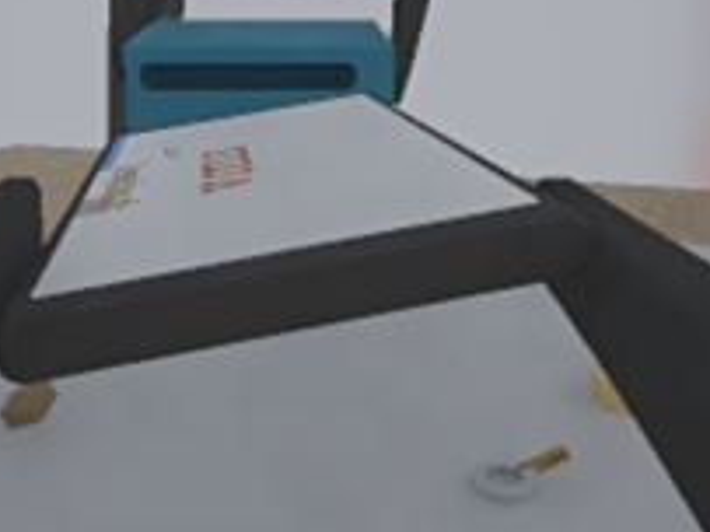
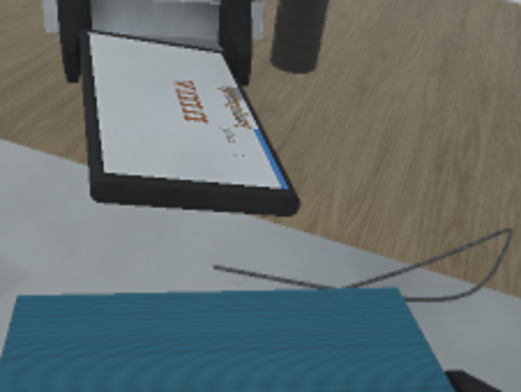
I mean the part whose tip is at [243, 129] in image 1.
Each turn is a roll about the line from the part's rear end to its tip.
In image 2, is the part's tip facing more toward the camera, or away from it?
Toward
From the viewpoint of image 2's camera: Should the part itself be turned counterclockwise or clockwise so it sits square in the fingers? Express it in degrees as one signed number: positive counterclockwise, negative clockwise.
9.3
